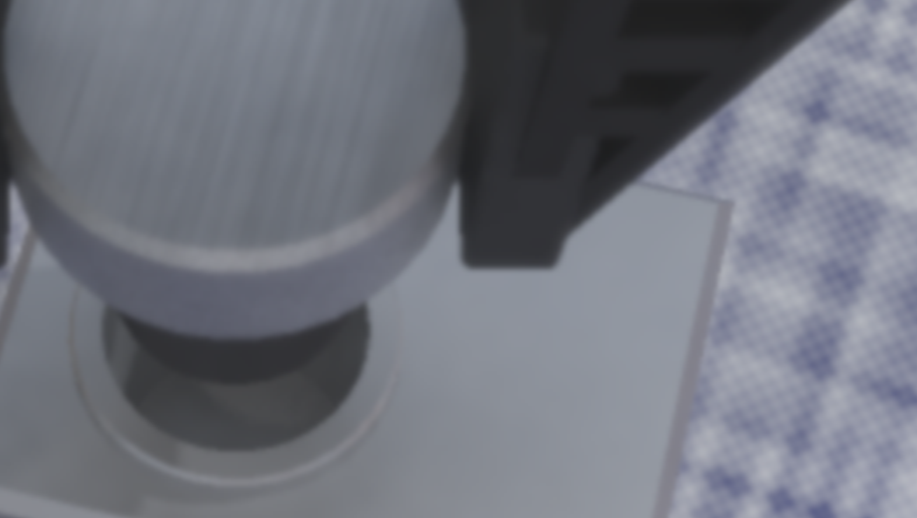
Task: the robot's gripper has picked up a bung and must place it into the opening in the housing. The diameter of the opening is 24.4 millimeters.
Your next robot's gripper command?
It's lined up and straight, so slide it straight in.
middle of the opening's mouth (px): (236, 327)
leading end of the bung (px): (234, 270)
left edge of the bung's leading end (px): (109, 270)
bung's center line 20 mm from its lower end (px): (234, 137)
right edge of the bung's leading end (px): (359, 269)
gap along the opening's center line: 11 mm
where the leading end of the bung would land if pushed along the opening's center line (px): (234, 327)
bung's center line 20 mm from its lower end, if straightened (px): (234, 137)
